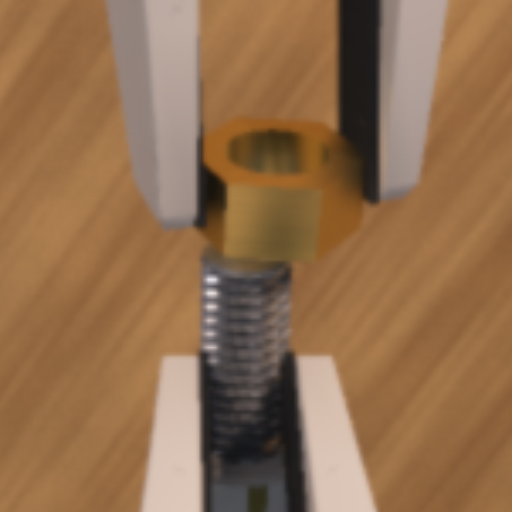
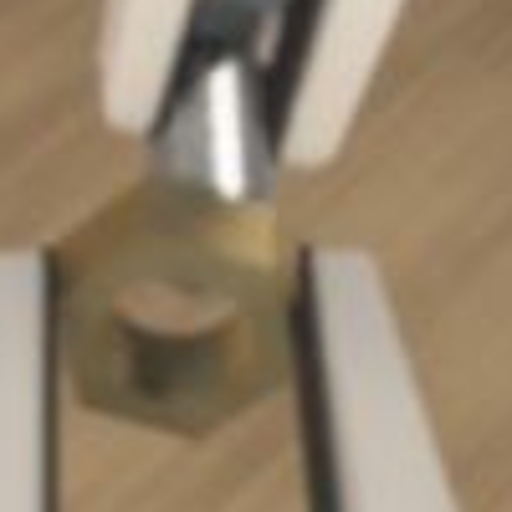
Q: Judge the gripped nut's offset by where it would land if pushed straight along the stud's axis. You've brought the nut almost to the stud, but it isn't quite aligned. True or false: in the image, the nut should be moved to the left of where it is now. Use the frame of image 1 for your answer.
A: True
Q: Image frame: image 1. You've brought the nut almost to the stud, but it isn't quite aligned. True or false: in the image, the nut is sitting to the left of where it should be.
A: False
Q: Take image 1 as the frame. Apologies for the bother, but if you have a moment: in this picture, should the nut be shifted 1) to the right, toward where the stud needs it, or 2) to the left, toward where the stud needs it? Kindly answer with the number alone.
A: 2
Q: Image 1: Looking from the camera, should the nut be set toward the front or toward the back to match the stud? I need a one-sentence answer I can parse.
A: It should be set toward the front.
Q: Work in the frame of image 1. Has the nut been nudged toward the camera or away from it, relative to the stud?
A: Away from it
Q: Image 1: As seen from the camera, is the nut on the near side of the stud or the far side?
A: far
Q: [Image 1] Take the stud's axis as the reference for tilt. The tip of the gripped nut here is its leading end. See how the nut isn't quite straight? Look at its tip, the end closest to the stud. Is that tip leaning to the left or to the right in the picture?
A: Left
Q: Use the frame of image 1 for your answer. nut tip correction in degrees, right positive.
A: 2
